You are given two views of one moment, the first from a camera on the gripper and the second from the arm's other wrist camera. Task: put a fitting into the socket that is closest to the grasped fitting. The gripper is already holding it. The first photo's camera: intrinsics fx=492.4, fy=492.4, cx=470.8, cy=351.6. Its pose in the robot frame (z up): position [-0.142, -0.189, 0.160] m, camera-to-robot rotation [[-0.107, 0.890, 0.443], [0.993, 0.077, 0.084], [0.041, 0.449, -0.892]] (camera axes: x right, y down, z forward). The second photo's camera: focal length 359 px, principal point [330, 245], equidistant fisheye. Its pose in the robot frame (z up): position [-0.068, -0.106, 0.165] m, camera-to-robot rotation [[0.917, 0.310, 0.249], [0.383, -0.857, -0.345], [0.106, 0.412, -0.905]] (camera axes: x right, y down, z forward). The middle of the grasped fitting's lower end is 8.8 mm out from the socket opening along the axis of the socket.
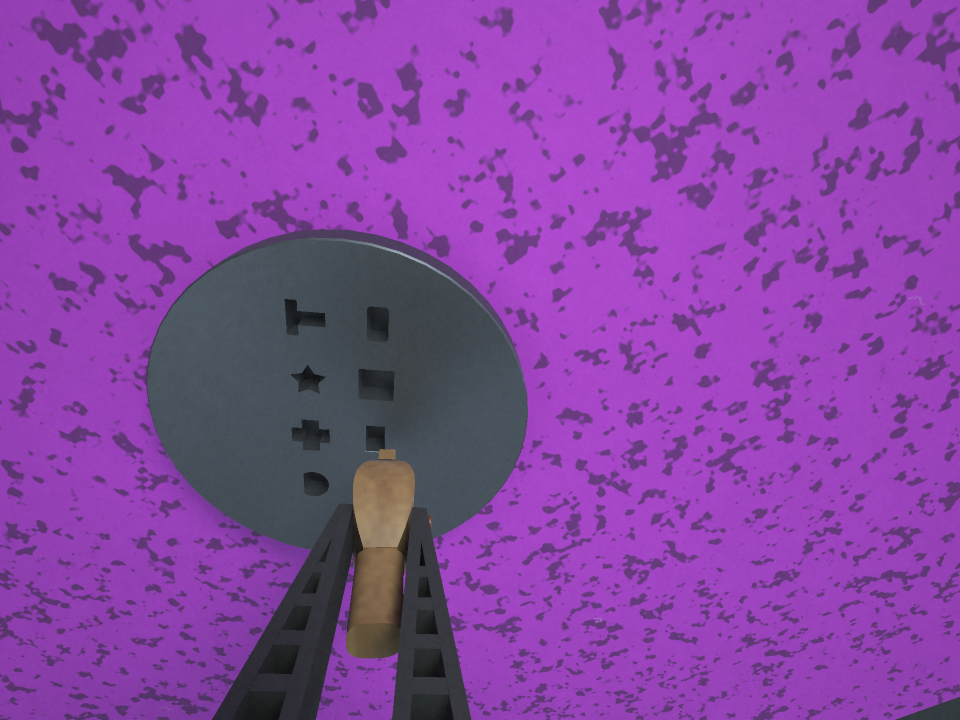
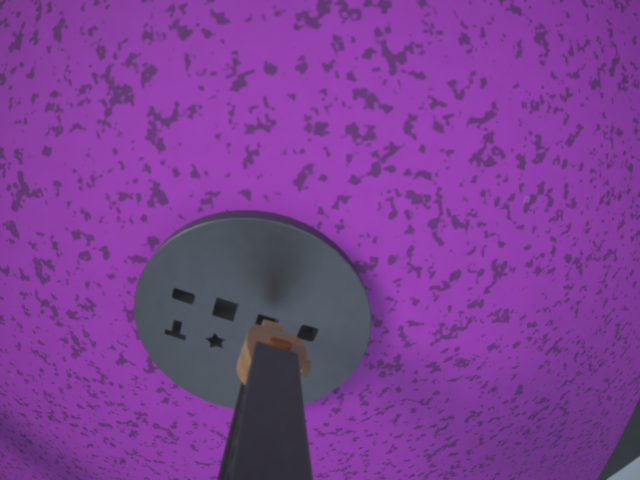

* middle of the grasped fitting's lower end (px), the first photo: [387, 460]
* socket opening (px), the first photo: [374, 439]
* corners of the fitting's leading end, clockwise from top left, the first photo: [379, 449], [395, 449], [394, 470], [379, 470]
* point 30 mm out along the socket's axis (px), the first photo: [359, 507]
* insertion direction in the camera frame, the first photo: [-0.04, -0.45, 0.89]
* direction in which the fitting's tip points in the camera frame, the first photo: [-0.10, -0.46, 0.88]
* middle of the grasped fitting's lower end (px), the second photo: [271, 326]
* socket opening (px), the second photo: [266, 322]
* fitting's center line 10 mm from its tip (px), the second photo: [271, 339]
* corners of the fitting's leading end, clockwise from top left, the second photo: [264, 319], [282, 324], [278, 332], [260, 327]
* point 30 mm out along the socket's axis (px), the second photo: [264, 366]
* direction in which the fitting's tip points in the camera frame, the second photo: [-0.13, -0.36, 0.92]
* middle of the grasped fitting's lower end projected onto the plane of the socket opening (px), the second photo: [272, 314]
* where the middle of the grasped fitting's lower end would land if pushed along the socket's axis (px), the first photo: [390, 442]
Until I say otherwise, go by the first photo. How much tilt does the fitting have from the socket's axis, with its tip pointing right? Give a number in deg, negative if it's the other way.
-4
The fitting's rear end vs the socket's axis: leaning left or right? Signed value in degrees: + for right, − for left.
4
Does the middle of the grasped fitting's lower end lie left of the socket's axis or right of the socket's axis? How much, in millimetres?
5.0 mm right
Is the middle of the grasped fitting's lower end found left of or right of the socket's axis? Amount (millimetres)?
5.0 mm right
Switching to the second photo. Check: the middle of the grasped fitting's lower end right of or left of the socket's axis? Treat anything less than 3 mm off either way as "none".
none
